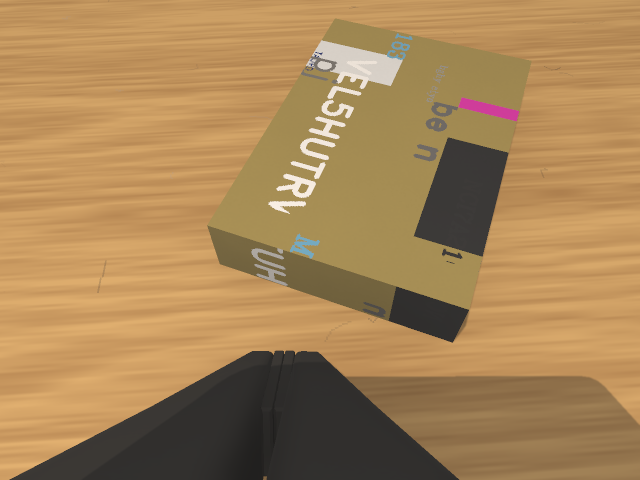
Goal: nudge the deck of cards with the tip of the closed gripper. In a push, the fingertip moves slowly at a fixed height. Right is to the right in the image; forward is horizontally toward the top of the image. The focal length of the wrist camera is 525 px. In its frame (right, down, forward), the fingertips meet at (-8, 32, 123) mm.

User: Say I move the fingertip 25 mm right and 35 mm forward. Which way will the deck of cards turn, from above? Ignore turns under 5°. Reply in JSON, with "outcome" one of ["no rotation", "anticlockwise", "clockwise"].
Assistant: {"outcome": "anticlockwise"}

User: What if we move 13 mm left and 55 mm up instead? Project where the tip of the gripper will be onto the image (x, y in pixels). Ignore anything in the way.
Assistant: (169, 251)

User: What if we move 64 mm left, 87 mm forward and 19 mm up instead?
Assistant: (76, 70)
